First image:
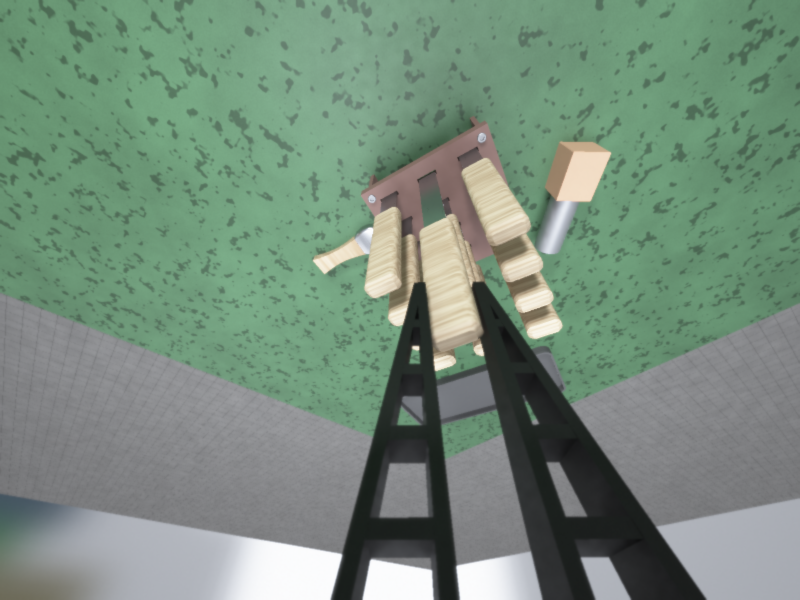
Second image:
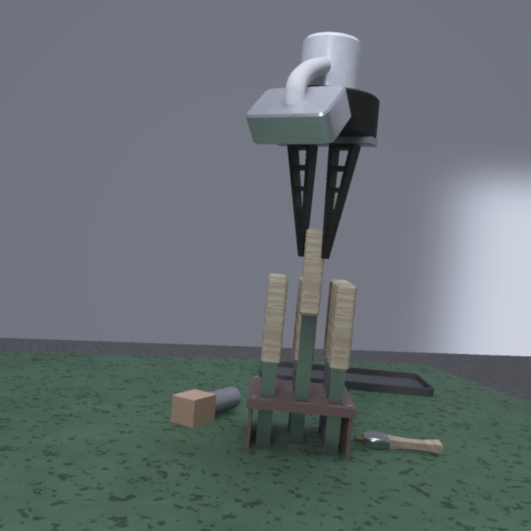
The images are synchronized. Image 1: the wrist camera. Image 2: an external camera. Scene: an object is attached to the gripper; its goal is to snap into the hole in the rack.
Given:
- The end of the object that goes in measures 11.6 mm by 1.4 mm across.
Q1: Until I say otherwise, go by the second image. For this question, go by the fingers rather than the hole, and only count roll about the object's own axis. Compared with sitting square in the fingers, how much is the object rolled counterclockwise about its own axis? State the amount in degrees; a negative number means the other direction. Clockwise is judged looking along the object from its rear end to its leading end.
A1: 28
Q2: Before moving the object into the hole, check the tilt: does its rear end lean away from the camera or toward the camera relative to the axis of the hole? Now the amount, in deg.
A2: 0°
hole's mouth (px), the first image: (426, 176)
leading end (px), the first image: (426, 176)
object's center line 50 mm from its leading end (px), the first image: (433, 210)
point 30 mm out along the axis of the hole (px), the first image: (430, 195)
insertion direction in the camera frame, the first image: [0.01, -0.65, 0.76]
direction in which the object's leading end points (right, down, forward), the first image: [0.00, -0.65, 0.76]
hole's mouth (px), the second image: (301, 401)
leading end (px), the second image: (301, 400)
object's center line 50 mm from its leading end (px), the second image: (306, 339)
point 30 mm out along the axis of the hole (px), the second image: (304, 364)
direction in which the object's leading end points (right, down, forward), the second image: [-0.09, 1.00, 0.04]
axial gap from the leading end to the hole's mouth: 0.2 mm
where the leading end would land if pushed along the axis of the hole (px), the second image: (301, 401)
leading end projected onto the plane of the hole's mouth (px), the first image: (426, 176)
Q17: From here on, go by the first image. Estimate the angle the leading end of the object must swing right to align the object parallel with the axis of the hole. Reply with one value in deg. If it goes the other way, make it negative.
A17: 0
